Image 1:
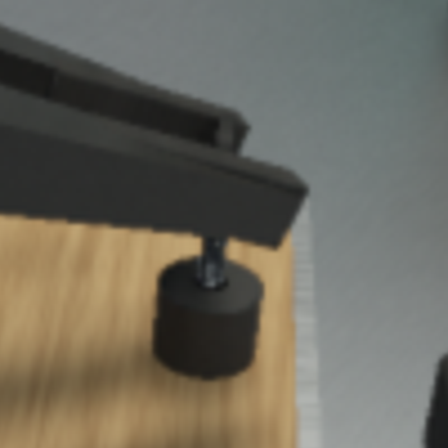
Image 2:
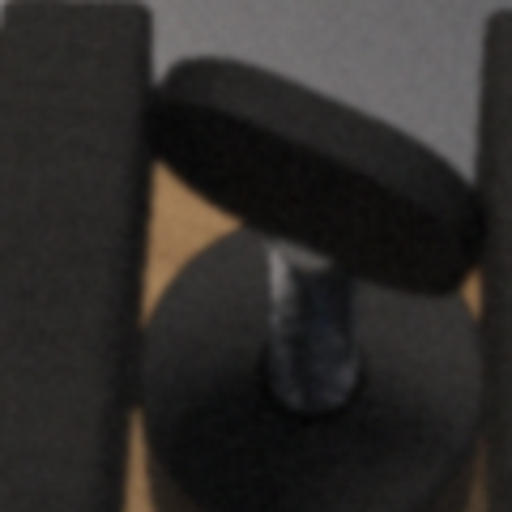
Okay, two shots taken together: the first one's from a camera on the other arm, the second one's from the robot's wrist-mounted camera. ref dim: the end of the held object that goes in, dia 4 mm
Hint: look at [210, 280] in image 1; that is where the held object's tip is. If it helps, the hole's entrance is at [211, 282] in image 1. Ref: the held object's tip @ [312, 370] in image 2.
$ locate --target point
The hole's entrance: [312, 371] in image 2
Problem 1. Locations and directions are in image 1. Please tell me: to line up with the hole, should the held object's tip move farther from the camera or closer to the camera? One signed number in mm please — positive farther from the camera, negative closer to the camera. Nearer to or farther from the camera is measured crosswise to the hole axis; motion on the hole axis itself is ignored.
0
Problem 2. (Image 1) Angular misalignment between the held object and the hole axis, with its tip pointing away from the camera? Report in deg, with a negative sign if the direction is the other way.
-0.2
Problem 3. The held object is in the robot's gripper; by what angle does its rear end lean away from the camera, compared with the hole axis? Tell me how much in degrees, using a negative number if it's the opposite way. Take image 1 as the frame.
+0.2
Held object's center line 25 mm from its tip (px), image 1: [226, 131]
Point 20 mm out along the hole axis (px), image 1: [223, 164]
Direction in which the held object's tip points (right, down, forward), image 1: [-0.06, 0.86, 0.52]
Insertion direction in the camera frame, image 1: [-0.06, 0.85, 0.52]
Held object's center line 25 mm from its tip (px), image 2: [316, 131]
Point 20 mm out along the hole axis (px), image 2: [317, 188]
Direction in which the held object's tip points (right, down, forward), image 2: [-0.01, 0.53, 0.85]
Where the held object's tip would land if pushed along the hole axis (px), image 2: [312, 374]
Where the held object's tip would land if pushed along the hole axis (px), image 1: [210, 282]
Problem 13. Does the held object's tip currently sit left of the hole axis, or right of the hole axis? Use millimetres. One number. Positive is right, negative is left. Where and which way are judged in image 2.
0
